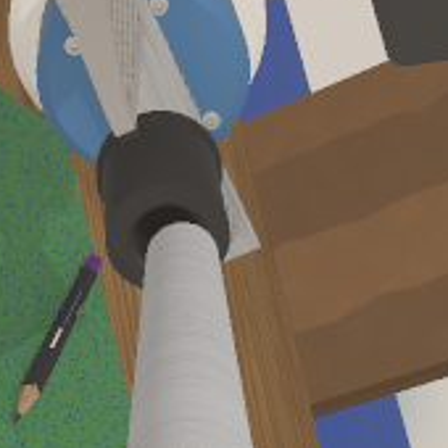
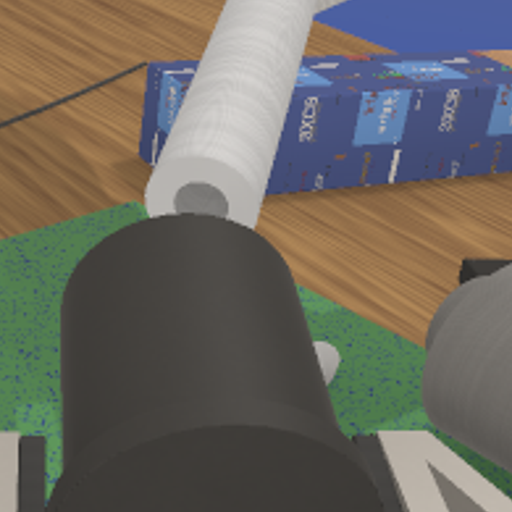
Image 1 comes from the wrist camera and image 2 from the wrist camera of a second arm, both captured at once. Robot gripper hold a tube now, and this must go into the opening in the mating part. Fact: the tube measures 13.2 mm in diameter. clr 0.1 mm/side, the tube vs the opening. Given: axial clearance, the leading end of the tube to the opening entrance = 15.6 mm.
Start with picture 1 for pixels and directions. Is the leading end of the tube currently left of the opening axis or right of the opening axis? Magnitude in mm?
Right, 2.3 mm
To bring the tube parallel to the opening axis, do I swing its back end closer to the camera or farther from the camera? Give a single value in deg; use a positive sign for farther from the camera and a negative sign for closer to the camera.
17.7
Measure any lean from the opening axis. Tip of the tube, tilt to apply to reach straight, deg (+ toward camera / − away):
17.7°
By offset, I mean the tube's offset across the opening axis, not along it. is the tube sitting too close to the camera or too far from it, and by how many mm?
too close to the camera, 4.6 mm
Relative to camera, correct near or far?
Far
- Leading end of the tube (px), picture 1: (182, 258)
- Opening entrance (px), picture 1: (167, 239)
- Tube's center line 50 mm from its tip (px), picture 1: (185, 339)
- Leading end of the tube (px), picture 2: (201, 205)
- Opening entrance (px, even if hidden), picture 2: (179, 312)
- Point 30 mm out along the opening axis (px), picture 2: (156, 167)
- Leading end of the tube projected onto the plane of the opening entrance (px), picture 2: (218, 286)
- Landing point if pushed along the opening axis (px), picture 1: (176, 217)
